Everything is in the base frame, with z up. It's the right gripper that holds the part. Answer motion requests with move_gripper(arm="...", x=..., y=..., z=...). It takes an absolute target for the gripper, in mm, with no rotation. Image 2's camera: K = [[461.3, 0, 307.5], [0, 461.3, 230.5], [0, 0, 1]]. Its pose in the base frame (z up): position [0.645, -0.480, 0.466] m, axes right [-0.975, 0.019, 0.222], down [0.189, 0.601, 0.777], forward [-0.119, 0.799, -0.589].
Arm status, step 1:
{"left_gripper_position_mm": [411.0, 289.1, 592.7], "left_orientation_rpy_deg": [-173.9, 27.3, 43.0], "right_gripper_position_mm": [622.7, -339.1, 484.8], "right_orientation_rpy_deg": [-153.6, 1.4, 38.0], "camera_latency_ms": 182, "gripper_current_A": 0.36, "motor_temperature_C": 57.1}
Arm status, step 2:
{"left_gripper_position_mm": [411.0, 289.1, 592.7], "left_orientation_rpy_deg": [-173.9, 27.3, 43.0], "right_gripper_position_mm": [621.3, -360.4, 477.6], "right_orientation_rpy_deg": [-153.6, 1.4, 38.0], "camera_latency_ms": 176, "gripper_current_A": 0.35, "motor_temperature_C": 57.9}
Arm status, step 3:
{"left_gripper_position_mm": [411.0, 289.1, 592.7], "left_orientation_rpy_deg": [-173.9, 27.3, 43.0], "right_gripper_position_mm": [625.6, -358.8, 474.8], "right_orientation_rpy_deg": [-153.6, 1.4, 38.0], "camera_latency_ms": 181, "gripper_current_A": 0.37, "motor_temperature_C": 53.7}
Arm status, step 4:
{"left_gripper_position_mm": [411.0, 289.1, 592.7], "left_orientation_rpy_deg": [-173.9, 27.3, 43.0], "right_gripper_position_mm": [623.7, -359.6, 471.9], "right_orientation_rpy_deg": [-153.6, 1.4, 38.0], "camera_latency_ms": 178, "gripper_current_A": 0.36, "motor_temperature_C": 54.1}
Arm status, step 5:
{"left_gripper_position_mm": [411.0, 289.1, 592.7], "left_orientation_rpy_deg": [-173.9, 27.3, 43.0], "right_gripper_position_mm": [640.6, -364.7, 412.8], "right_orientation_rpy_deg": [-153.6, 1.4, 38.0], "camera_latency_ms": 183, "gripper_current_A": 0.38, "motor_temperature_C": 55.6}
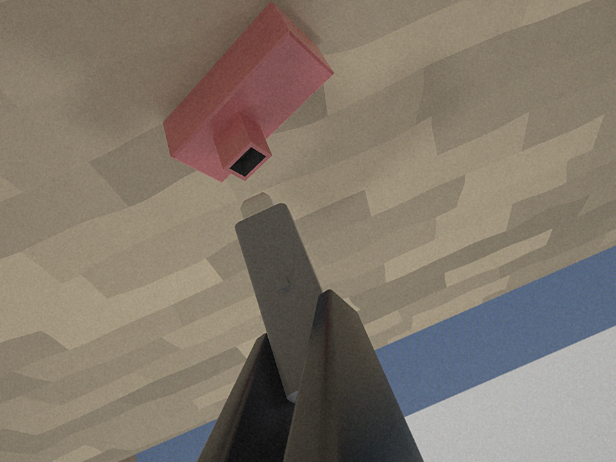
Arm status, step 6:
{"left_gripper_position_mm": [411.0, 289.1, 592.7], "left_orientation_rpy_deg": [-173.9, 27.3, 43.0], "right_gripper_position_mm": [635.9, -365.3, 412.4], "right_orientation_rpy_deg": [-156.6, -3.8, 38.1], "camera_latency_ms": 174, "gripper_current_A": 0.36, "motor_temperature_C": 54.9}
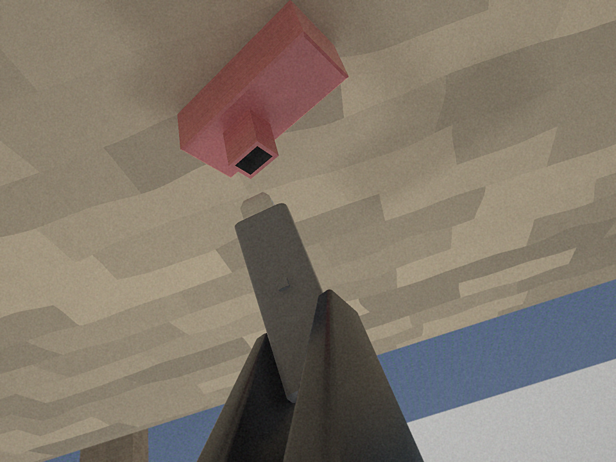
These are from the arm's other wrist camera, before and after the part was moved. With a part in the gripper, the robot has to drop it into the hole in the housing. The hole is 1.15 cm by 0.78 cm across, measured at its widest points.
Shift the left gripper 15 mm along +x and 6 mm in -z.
move_gripper(arm="left", x=426.0, y=289.1, z=586.7)
